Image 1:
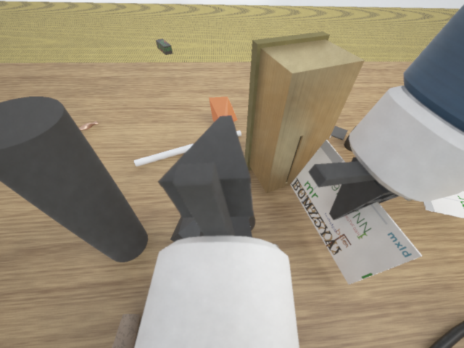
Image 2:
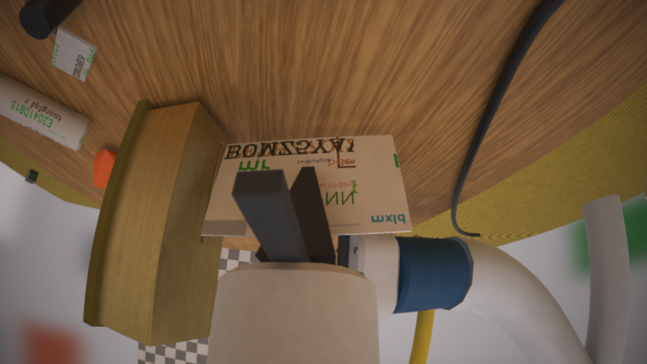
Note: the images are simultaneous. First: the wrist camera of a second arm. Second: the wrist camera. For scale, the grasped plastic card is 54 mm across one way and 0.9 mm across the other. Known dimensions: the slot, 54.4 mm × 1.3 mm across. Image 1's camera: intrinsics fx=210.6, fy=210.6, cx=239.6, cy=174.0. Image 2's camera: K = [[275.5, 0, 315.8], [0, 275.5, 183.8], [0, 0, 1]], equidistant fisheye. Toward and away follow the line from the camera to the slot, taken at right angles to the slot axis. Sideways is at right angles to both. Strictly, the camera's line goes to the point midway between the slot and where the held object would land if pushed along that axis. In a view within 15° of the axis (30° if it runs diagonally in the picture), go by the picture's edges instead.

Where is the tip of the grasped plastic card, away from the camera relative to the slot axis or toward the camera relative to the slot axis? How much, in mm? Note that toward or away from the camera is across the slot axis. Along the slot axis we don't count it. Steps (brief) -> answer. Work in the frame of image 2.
Image 2: leading end at (214, 184), slot at (211, 189)
Image 1: leading end at (306, 164), slot at (293, 162)
Let g be the gap along the axis, d the offset away from image 2's camera, and s the offset downward in image 2
s ≈ -2.4 mm
In image 2 it looks 1.4 mm out along the axis: 0.85 g + 0.52 d + 0.01 s = 1.4
In image 1 it looks 7.1 mm across the axis (right is positive): -0.97 d + 0.25 s = 7.1
Solving: g = 6.5 mm, d = -7.9 mm
Answer: Toward, 7.9 mm

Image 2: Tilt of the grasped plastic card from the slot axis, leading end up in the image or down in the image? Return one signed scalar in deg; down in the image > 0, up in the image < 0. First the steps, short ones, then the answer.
Leading end at (214, 184)
50 mm back along its center line: (319, 180)
If it were straight, that would be at (318, 184)
The difference has a component of 4.9 px up in the image
At about 2.33 px/mm, that's 4.9 / 2.33 = 2.1 mm
Its tail end leans asin(2.1 / 50) = 2° that way, so its leading end points down in the image
Answer: 2

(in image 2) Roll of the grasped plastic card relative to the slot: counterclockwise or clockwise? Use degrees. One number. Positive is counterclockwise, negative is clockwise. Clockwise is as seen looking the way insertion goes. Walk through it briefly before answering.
Across its leading end, its midline runs from (201, 232) to (226, 146)
Matched to the slot, that would run from (208, 237) to (222, 138)
So it's rolled about 16° clockwise
Answer: -16

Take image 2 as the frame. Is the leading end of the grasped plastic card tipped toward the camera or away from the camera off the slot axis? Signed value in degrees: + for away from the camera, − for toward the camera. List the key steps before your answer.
If it were straight, the grasped plastic card would be seen about 59° from end-on
It's seen about 64° from end-on
Its tail end leans 64 - 59 = 5° away from the camera, so its leading end points toward the camera
Answer: -5

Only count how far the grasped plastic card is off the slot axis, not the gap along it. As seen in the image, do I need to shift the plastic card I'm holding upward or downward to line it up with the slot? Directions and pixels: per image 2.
downward

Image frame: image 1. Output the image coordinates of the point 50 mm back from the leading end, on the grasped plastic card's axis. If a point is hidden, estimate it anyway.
(343, 218)

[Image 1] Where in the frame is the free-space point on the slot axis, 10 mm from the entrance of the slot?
(300, 170)

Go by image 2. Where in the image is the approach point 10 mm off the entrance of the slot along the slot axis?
(228, 189)

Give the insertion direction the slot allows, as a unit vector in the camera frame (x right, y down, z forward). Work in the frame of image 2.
[-0.99, 0.00, 0.17]

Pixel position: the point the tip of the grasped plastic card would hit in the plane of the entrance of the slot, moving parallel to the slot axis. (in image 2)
(203, 184)

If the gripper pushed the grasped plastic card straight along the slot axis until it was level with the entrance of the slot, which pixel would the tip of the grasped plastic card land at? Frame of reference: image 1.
(302, 159)
